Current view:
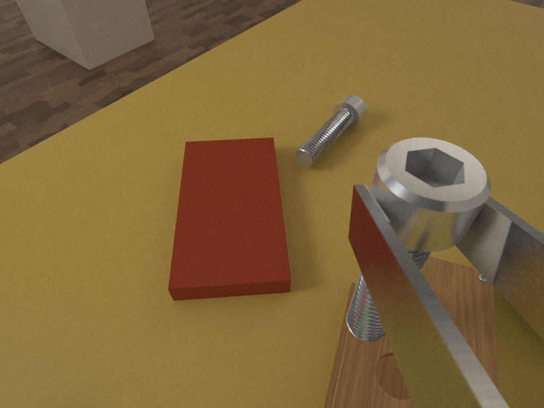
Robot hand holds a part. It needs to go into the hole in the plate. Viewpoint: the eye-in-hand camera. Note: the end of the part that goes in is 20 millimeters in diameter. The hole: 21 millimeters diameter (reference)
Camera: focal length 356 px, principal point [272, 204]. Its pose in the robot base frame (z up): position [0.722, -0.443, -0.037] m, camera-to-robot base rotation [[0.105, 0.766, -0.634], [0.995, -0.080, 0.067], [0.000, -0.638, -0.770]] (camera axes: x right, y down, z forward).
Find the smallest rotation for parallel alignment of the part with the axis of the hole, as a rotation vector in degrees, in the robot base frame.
[0, 3, 0]
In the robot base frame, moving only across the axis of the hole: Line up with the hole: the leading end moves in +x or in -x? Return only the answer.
+x
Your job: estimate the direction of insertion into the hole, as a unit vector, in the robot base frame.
[0.00, 0.00, -1.00]
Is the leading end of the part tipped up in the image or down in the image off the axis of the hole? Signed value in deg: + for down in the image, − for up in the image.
3
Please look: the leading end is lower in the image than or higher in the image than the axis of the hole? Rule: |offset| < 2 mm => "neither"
higher
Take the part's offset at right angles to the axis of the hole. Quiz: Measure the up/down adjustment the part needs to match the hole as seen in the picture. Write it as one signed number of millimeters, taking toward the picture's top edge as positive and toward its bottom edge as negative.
-20 mm
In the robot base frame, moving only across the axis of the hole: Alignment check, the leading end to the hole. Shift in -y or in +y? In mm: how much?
+y, 13 mm
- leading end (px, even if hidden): [365, 322]
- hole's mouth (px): [398, 375]
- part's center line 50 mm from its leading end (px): [391, 265]
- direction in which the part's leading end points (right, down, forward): [0.00, 0.68, 0.73]
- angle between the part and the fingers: 67°
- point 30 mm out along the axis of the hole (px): [417, 355]
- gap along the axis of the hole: 13 mm
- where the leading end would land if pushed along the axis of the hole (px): [360, 332]
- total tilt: 3°
